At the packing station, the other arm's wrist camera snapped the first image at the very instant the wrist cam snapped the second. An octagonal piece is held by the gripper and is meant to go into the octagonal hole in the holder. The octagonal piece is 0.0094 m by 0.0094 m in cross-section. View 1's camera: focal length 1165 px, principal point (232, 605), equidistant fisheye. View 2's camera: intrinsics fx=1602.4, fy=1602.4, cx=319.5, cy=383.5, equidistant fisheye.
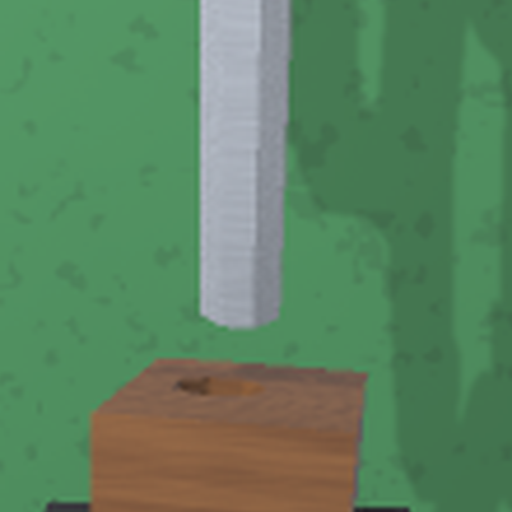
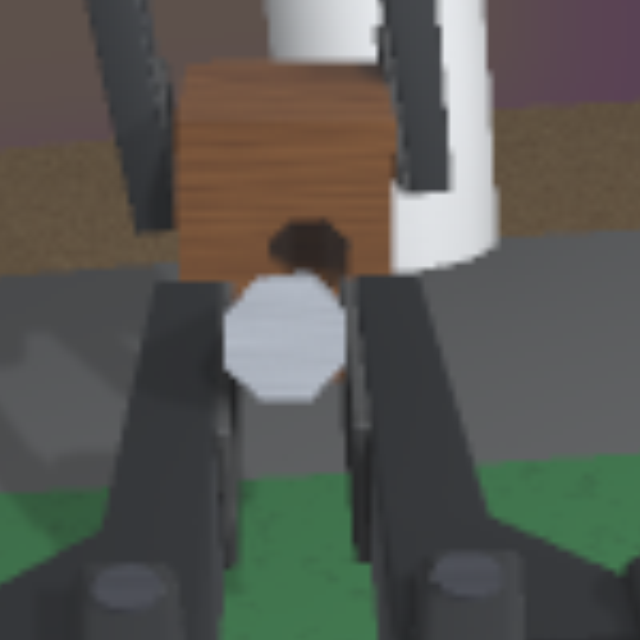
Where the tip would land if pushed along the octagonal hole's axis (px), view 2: (296, 283)
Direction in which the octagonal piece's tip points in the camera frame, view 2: [0.00, -0.07, 1.00]
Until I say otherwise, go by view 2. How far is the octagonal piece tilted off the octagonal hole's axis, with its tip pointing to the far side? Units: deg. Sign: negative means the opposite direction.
21.2
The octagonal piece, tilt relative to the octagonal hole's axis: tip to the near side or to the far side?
Far side
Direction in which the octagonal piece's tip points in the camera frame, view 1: [-0.01, 0.73, 0.68]
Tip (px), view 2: (297, 309)
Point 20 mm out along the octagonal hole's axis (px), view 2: (312, 316)
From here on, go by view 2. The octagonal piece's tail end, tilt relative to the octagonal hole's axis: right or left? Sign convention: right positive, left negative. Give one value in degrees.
-0.5
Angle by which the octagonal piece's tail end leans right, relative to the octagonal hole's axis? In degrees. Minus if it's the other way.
-0.5
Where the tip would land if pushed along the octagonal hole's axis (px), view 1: (237, 382)
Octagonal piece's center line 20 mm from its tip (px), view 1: (243, 158)
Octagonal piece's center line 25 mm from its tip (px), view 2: (294, 316)
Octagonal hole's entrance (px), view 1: (219, 386)
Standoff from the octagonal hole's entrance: 9.3 mm
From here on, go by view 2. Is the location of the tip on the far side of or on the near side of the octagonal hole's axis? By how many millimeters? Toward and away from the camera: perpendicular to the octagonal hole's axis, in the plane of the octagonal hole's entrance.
3.6 mm to the far side
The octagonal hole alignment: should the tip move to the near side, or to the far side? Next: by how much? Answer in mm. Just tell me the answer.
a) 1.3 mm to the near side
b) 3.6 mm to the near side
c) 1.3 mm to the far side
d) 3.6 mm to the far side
b
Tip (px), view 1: (241, 309)
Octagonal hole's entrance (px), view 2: (309, 257)
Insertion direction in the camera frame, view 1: [-0.05, 0.93, 0.37]
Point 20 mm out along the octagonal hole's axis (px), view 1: (226, 223)
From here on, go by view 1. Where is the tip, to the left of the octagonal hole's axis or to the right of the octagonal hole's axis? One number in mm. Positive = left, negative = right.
-2.2
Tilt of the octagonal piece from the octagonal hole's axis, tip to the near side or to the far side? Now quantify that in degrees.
21.2 degrees to the far side
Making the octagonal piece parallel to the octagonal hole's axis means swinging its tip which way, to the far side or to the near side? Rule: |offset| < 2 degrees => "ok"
Near side
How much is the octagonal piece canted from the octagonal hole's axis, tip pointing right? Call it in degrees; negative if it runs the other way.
1.6
